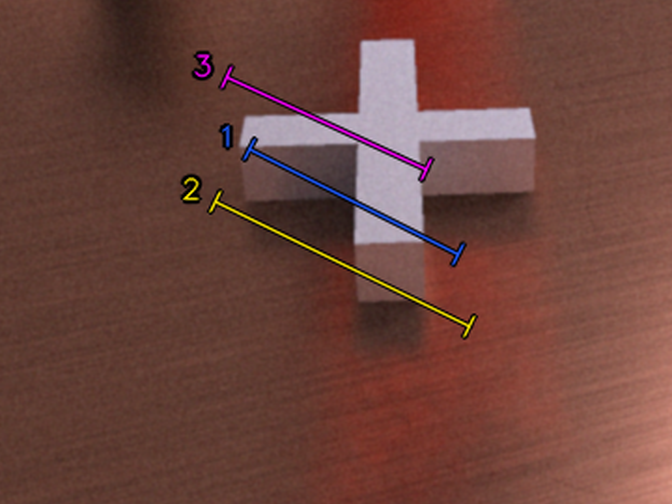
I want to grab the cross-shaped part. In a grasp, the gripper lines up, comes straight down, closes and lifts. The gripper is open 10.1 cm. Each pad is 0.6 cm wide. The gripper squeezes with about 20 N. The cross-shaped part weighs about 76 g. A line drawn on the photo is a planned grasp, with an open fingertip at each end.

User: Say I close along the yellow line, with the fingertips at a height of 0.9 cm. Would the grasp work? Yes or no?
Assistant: No
